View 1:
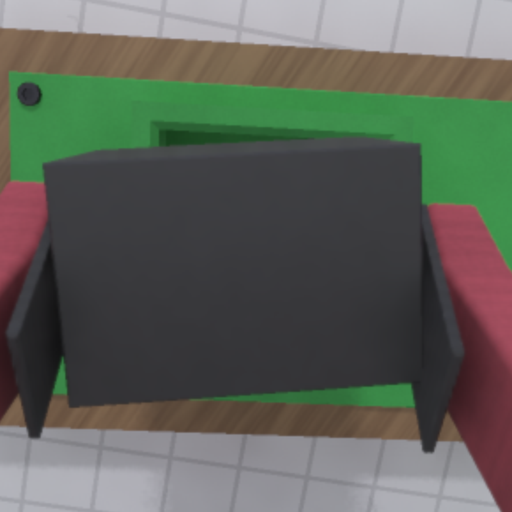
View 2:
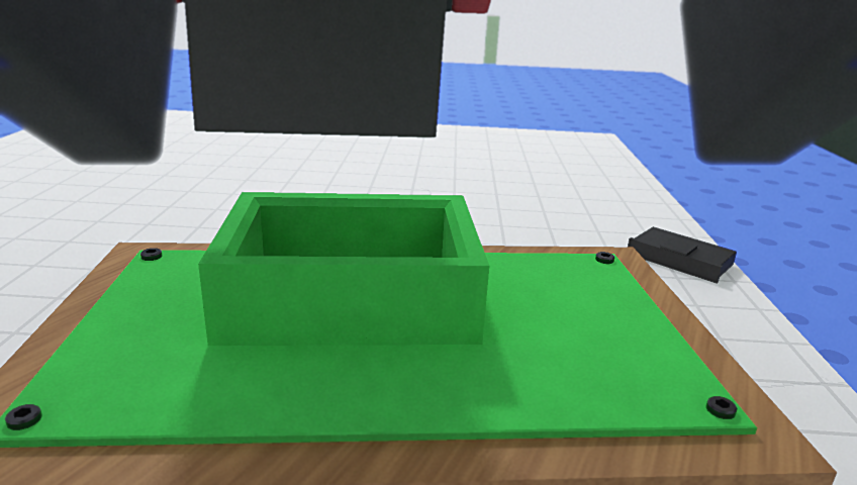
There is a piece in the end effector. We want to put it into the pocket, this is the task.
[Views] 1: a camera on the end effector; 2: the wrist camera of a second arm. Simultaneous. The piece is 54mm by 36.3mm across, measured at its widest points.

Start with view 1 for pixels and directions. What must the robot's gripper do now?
Roll the piece 6.0° clockwise, as seen from its tail end. Shift the piece 0.8 cm right. Then slide it straight in.
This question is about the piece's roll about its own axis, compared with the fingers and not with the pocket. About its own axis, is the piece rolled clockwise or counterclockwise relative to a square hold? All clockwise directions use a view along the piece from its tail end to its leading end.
Counterclockwise
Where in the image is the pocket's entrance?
(269, 213)
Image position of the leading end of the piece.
(235, 230)
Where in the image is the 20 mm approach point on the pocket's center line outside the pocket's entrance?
(271, 224)
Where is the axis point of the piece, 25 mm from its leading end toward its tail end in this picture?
(238, 248)
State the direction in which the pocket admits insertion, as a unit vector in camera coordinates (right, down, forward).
[-0.05, -0.21, 0.98]
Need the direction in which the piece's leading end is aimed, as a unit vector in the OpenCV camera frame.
[-0.08, -0.20, 0.98]
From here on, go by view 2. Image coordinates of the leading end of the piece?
(318, 117)
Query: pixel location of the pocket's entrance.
(351, 224)
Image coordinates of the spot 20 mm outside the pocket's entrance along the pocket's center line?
(350, 153)
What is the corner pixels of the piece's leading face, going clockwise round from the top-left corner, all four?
(215, 99), (412, 107), (436, 138), (194, 132)
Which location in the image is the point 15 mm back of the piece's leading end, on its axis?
(318, 56)
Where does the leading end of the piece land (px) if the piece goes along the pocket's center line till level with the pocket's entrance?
(321, 224)
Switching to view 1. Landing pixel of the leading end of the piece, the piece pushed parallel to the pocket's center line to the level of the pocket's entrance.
(236, 213)
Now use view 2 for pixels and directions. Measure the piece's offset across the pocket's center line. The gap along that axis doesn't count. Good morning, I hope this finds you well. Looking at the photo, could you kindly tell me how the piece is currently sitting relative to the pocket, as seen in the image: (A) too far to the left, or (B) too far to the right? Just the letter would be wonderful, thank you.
A
